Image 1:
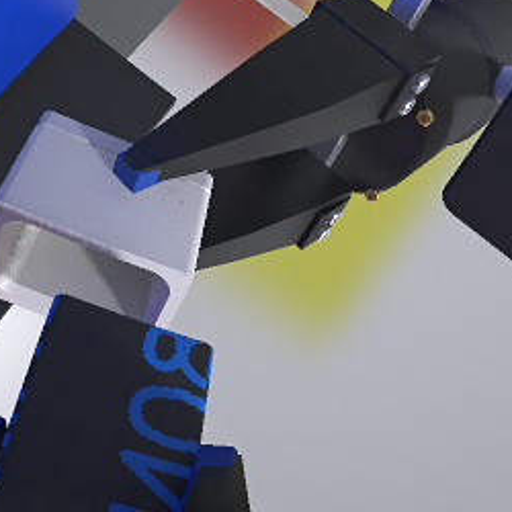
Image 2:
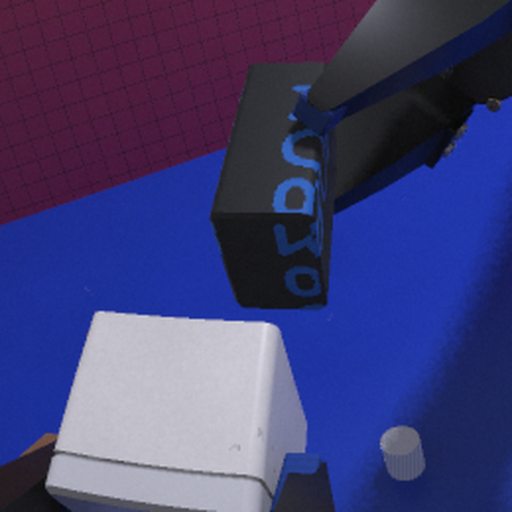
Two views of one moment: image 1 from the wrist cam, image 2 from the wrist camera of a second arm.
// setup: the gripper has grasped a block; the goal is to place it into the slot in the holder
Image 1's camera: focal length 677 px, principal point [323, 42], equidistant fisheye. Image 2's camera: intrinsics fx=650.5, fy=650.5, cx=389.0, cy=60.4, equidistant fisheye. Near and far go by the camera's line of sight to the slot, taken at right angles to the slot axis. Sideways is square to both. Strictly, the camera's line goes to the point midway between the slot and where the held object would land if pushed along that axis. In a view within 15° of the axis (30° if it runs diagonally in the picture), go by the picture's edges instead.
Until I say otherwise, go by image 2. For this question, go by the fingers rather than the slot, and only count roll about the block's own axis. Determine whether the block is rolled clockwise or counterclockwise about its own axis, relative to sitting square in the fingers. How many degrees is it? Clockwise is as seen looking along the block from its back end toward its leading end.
Clockwise, 24°

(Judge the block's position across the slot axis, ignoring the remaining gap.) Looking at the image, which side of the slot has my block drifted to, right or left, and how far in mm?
Right, 7 mm

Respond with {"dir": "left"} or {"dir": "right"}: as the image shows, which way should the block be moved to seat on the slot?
{"dir": "left"}

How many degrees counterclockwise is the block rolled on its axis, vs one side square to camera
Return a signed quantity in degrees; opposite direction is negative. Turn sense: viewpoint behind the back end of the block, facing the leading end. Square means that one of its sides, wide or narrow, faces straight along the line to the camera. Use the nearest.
-13

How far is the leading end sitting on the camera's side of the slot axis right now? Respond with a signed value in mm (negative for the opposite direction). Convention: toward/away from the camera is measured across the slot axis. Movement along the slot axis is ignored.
13

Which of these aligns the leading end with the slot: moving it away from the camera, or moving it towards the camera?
Away

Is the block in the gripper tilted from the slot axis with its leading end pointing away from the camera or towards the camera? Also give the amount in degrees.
0°

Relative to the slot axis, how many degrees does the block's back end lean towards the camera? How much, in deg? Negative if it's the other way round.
0
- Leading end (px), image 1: [125, 343]
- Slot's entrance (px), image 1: [77, 285]
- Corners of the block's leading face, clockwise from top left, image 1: [61, 291], [211, 344], [184, 387], [46, 340]
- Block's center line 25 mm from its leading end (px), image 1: [93, 473]
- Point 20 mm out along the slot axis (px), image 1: [48, 367]
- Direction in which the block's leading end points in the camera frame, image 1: [0.01, -0.48, 0.88]
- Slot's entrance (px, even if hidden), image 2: [209, 379]
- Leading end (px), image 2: [271, 268]
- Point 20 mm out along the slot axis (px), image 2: [225, 286]
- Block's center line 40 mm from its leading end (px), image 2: [293, 118]
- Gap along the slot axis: 16 mm
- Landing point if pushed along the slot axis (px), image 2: [260, 351]
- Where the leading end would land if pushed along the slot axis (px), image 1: [144, 273]

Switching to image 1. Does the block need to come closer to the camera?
No.
